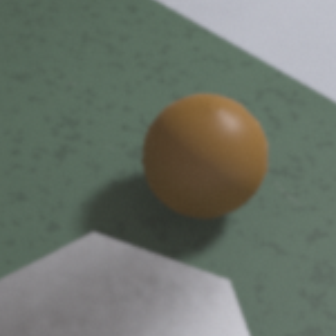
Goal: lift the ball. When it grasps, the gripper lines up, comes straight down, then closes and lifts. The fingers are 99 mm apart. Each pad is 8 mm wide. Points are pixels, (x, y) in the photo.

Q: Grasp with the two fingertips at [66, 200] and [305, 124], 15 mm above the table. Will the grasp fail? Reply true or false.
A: false
